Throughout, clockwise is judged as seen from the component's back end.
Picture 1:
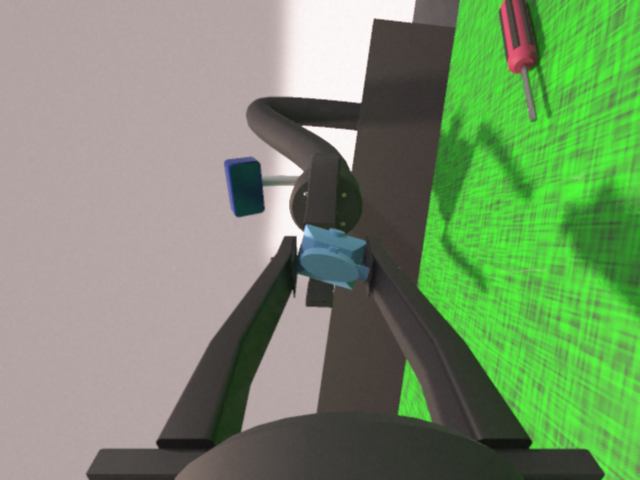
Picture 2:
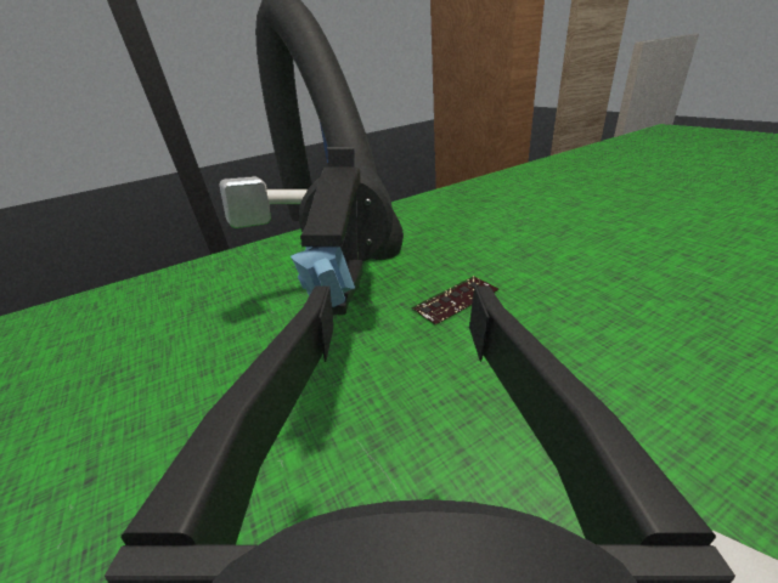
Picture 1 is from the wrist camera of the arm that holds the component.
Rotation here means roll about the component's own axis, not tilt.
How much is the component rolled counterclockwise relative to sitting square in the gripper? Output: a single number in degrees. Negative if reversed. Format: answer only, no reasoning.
-16

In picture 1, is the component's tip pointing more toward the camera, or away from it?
Away

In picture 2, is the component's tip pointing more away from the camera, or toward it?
Toward
